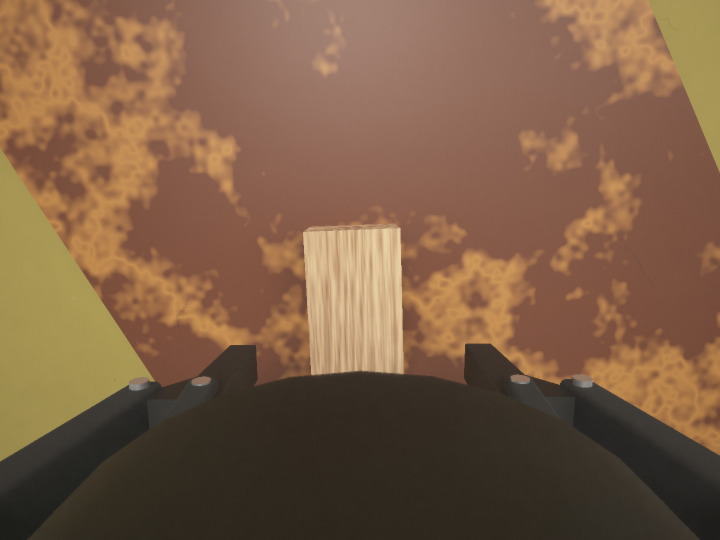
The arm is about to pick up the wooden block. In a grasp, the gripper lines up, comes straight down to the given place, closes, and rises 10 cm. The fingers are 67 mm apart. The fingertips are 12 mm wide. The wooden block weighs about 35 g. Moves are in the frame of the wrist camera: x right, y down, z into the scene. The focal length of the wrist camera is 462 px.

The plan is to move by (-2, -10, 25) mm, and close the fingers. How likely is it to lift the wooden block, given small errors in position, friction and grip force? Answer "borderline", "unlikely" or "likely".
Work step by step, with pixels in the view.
Open fingertips: (265, 323) and (444, 322)
Their height above the table: 16 mm
Way in: clear.
The fingers overlap it by 8 mm from their tips.
Width at the pads: 33 mm
Once gripped, the pads press on it head-on.
Weight: about 35 g
Center of mass: (356, 321), 1 mm horizontally from the middle of where it's gripped
The pads can hold that.
Answer: likely

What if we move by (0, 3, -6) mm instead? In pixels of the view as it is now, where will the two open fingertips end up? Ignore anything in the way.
(252, 376) and (469, 374)

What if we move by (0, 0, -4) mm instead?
(253, 365) and (467, 364)

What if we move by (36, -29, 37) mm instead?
(367, 272) and (533, 271)

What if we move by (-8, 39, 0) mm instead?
(233, 484) and (440, 483)

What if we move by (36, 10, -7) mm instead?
(369, 399) and (587, 397)
